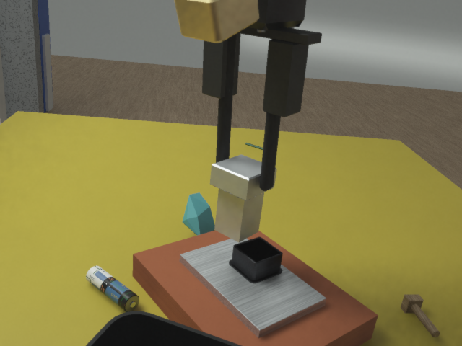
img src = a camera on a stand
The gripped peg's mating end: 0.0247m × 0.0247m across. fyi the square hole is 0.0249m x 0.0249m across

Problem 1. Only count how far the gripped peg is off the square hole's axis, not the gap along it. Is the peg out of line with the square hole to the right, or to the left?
left

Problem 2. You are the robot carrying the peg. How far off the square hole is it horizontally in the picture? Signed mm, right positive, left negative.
-18.6 mm

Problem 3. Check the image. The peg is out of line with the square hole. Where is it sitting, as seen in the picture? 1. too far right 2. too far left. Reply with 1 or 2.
2

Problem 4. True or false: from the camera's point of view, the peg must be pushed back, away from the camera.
False

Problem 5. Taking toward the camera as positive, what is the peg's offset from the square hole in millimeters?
-4.9 mm

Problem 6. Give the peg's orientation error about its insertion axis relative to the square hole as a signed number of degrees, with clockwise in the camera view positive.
-13°
